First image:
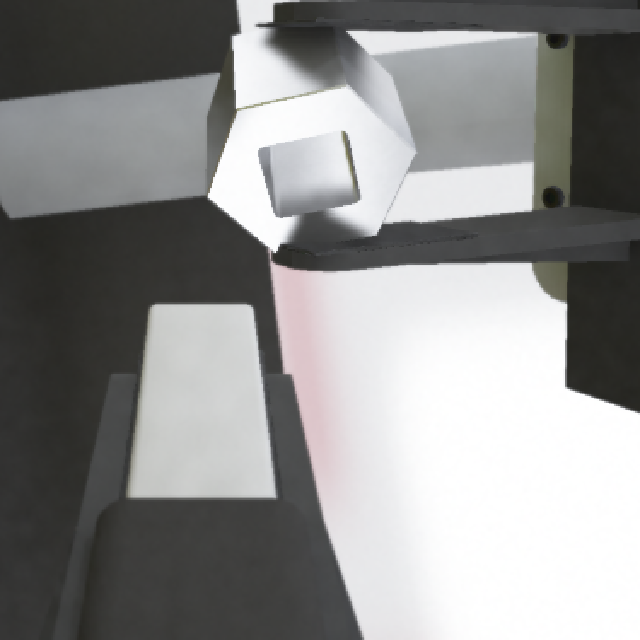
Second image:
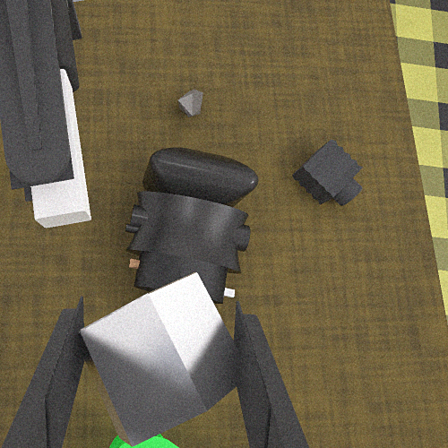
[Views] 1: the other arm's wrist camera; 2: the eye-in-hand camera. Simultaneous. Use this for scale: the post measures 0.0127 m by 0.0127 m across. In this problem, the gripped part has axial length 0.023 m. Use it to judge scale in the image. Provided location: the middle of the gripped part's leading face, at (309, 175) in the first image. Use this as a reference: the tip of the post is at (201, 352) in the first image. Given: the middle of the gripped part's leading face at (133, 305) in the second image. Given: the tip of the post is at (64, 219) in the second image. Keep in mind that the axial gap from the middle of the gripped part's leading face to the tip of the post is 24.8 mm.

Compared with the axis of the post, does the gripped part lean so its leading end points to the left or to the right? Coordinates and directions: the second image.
left

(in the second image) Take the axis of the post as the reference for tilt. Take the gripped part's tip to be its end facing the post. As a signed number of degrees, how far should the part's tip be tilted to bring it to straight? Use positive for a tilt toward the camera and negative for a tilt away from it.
+2.5°

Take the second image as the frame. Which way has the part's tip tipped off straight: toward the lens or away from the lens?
Away from the lens, by 2.5°.

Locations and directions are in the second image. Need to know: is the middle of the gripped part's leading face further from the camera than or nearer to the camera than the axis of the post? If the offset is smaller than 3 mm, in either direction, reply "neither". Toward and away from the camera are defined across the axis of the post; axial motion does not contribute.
nearer

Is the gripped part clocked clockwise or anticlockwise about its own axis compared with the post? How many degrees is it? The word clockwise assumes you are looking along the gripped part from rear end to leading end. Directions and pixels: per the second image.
14.6° clockwise

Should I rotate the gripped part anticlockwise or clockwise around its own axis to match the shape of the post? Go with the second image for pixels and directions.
anticlockwise
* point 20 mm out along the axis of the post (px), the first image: (201, 285)
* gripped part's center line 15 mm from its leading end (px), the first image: (301, 121)
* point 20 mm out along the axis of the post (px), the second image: (74, 297)
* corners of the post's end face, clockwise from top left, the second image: (34, 219), (84, 210), (91, 220), (45, 228)
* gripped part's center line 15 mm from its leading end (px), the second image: (166, 370)
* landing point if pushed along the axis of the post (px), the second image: (116, 195)
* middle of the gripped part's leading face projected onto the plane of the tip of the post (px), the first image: (333, 238)

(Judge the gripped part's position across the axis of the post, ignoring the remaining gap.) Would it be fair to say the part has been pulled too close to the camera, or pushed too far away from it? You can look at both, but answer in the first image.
pulled

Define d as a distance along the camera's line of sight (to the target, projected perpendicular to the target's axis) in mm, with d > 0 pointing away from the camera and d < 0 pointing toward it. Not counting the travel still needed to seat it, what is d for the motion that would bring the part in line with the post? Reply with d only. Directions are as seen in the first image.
12.3
